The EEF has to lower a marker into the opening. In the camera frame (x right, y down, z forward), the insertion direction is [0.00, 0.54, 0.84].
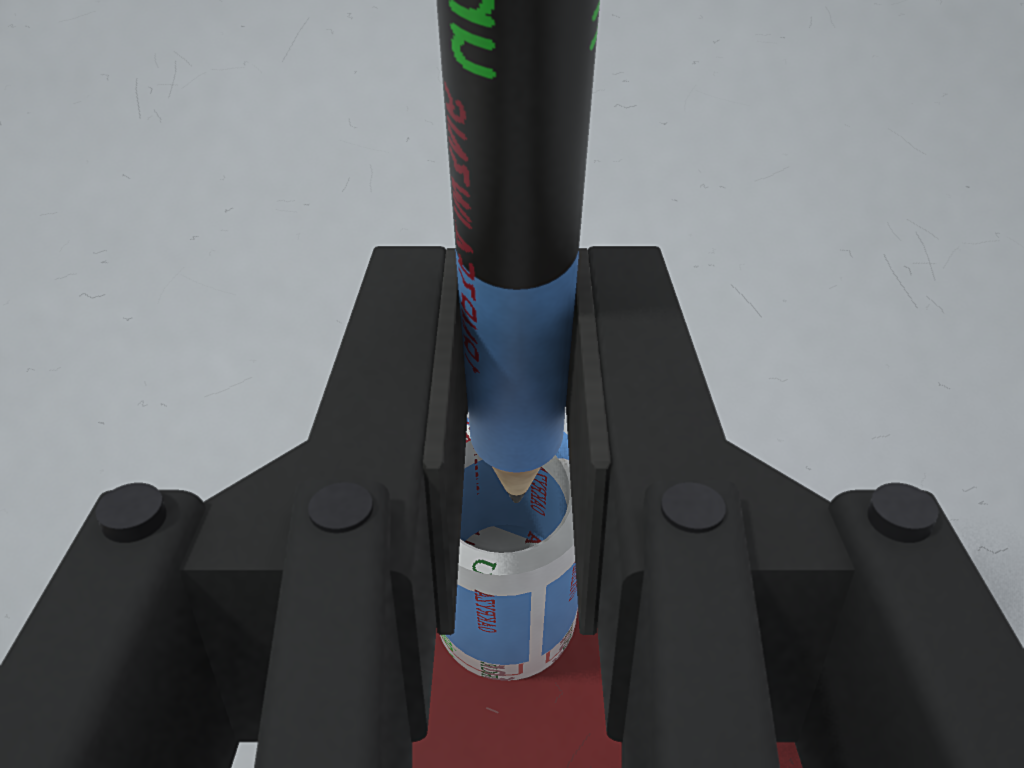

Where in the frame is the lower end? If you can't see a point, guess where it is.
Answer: (516, 499)
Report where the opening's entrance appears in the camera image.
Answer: (502, 488)
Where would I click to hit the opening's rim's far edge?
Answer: (502, 430)
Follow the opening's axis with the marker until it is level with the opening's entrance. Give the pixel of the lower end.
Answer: (516, 506)
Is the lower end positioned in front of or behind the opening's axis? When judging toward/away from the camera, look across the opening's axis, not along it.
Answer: in front
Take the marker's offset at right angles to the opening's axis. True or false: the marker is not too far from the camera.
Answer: True
